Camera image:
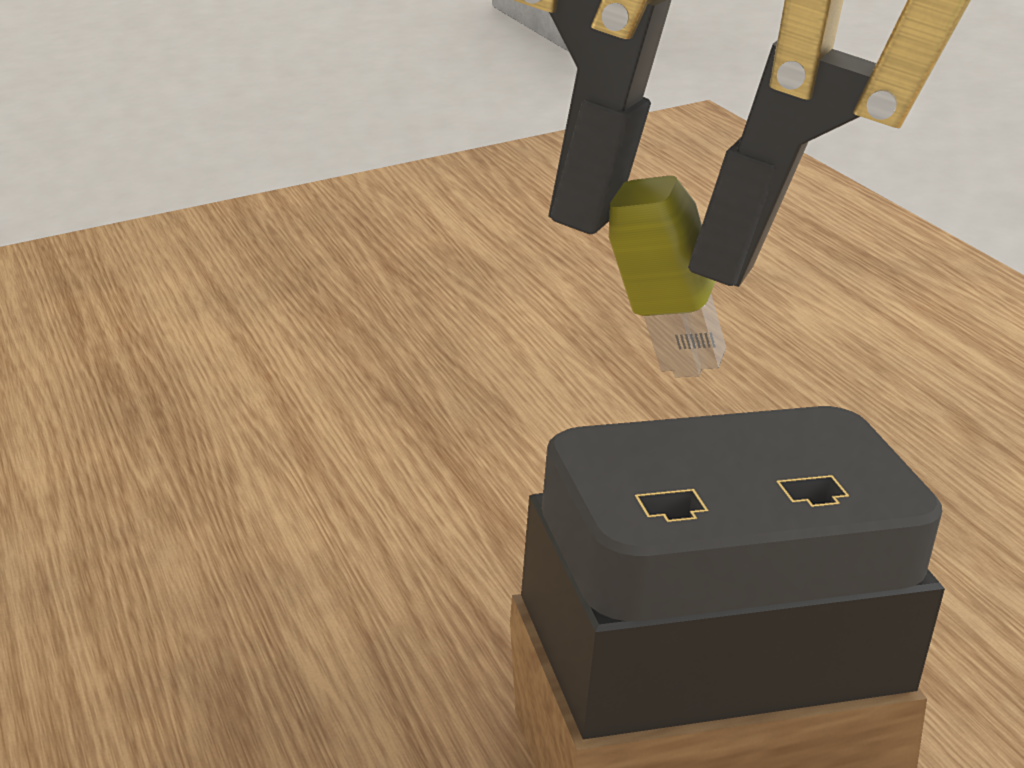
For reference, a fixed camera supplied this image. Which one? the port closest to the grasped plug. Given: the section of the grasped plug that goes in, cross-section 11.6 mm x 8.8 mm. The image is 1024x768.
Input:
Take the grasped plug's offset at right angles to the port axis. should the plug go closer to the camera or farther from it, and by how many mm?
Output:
closer to the camera, 1 mm
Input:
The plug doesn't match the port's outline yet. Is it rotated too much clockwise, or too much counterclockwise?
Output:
It's rotated too much clockwise.
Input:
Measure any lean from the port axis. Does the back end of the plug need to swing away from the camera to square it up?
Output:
Yes
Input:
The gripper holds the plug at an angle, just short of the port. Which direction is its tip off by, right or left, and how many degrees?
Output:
Right, 20 degrees
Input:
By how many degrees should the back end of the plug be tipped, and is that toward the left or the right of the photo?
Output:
20°, toward the right.
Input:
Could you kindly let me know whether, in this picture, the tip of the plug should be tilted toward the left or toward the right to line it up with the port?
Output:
The tip should be tilted toward the left.
